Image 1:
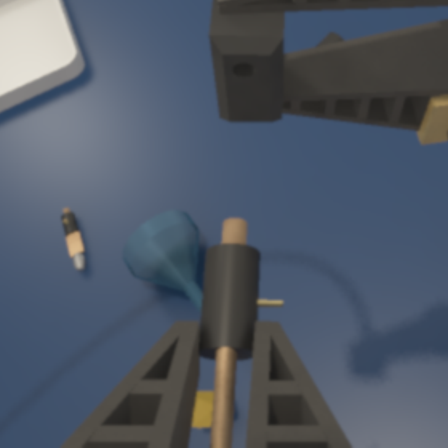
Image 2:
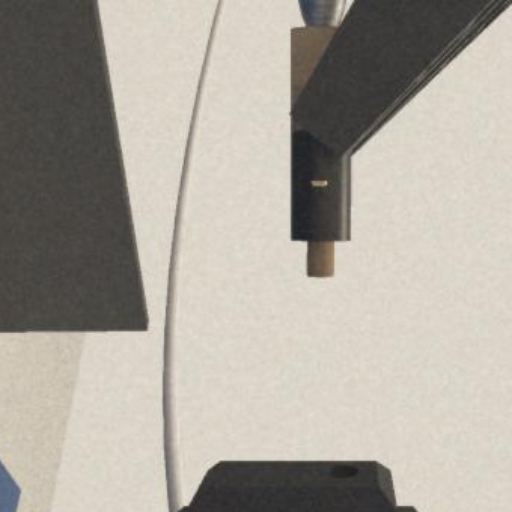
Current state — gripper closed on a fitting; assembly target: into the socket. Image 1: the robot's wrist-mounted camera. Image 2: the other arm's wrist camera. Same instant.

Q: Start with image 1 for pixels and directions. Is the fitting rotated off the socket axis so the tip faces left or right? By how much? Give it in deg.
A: 0°
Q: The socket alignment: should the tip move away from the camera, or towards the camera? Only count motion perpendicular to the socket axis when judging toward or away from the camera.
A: towards
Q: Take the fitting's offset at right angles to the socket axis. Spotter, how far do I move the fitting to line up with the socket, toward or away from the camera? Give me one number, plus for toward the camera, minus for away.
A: +3 mm
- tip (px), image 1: [235, 222]
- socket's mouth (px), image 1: [243, 70]
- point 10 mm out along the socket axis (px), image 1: [240, 118]
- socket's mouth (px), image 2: [343, 471]
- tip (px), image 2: [320, 276]
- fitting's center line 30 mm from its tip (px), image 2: [321, 53]
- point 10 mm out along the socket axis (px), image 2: [343, 399]
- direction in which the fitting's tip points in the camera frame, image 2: [-0.01, 1.00, 0.04]
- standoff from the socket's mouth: 27 mm
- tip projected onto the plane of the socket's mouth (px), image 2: [320, 471]
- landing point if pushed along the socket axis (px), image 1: [244, 80]
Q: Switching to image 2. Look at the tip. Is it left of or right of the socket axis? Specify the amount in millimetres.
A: left, 3 mm
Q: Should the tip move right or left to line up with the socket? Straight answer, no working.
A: right
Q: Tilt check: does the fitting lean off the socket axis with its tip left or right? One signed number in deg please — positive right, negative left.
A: -1
